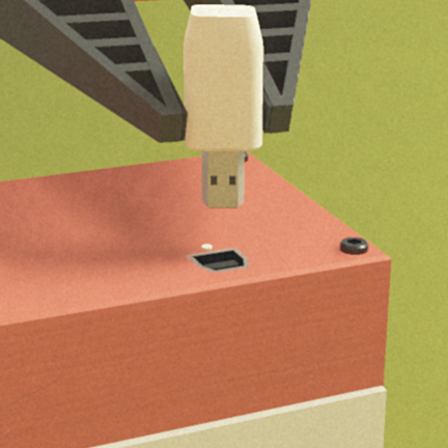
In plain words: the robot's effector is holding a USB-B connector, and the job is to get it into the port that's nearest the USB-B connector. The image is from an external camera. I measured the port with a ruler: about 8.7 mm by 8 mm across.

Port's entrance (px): [221, 260]
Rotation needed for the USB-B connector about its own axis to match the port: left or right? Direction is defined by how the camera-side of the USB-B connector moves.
Right
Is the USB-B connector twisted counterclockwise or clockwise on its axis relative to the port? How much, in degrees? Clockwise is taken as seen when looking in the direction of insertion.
Clockwise, 24°
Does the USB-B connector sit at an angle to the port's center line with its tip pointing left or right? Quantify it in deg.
Right, 1°
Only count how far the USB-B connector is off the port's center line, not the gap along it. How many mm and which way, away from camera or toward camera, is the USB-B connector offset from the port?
4.0 mm away from the camera.
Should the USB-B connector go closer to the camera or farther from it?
Closer
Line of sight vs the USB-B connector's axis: 70°
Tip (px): [222, 202]
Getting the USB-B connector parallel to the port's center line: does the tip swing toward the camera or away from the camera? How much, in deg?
Away, 1°
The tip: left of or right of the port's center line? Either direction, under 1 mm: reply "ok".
ok
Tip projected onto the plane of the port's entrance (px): [222, 252]
